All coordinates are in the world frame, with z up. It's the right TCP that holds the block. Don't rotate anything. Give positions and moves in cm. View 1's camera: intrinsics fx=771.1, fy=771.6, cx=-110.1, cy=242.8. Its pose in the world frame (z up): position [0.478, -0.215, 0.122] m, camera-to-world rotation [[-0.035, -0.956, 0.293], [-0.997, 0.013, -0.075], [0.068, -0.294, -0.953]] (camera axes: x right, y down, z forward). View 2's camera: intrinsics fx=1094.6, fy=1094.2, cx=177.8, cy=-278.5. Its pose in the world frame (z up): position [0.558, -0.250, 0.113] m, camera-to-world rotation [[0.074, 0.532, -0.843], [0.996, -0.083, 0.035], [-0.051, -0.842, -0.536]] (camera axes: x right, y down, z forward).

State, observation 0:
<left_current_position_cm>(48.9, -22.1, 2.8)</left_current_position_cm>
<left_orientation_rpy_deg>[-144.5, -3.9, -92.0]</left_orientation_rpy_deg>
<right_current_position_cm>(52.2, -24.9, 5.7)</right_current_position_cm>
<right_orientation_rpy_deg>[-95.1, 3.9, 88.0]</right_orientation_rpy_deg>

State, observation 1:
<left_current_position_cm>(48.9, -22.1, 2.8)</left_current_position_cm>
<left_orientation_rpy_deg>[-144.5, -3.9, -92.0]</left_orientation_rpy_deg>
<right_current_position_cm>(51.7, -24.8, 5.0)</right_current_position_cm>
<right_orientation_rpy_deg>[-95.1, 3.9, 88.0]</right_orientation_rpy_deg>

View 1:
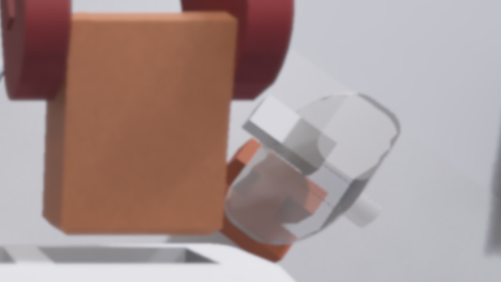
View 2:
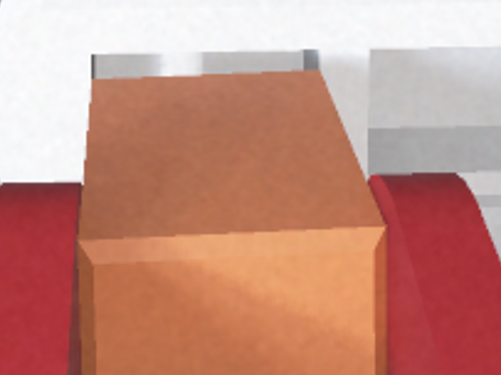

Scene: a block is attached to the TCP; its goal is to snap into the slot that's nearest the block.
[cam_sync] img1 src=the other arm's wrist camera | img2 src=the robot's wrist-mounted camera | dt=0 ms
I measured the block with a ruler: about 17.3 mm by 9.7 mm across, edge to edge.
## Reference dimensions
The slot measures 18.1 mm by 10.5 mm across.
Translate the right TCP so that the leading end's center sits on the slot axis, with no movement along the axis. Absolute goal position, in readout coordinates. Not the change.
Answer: (51.7, -24.8, 5.0)
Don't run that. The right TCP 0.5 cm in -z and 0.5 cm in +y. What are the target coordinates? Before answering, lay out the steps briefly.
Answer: Now at (51.7, -24.8, 5.0)
Move by (0.0, 0.5, -0.5)
x: 51.7 + 0.0 = 51.7
y: -24.8 + 0.5 = -24.3
z: 5.0 - 0.5 = 4.5
Final answer: (51.7, -24.3, 4.5)
